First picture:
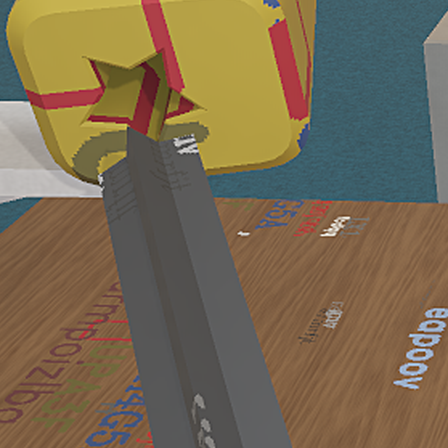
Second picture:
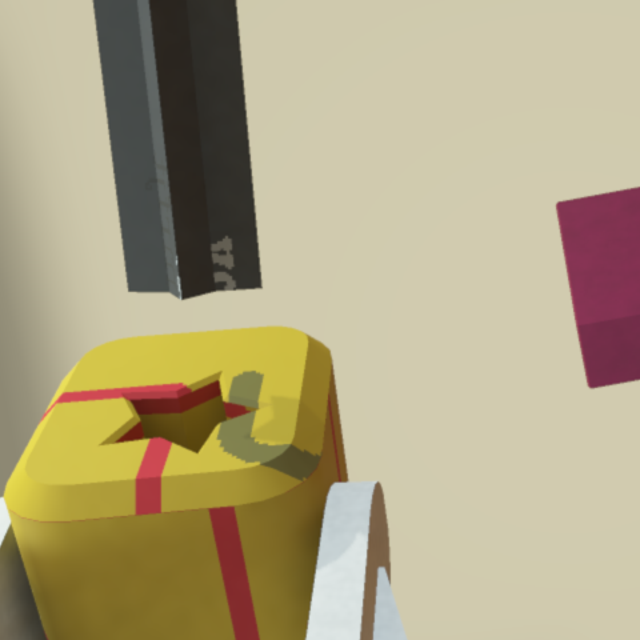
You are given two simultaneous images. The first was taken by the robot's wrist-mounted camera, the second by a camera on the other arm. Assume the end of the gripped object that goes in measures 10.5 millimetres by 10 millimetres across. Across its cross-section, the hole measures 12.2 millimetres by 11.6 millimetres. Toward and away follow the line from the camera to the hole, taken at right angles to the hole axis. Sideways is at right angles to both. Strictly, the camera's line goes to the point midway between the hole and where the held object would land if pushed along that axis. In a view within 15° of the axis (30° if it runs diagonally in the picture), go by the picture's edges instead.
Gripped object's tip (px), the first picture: [154, 167]
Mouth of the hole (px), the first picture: [138, 100]
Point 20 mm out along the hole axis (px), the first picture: [114, 193]
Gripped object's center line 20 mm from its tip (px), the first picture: [180, 268]
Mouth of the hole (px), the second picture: [183, 411]
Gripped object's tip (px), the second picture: [201, 286]
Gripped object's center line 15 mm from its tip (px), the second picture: [181, 95]
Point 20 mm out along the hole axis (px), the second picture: [135, 181]
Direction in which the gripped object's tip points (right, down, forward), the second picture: [0.02, 0.97, 0.26]
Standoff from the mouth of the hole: 10 mm
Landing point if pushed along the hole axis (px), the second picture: [222, 397]
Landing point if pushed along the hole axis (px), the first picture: [164, 121]

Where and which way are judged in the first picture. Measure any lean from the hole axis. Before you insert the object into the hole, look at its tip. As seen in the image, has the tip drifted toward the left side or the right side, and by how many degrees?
The left side, 12 degrees

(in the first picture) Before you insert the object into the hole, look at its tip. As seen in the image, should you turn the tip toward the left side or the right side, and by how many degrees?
The right side, 12 degrees

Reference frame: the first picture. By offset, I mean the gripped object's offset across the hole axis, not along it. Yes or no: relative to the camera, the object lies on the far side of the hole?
Yes

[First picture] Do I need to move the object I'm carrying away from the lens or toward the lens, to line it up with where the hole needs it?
I need to move it toward the lens.

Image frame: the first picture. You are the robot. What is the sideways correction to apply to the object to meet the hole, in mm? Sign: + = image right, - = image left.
-3 mm

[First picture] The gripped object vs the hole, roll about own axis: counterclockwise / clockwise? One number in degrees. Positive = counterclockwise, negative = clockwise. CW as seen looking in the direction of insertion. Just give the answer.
-23
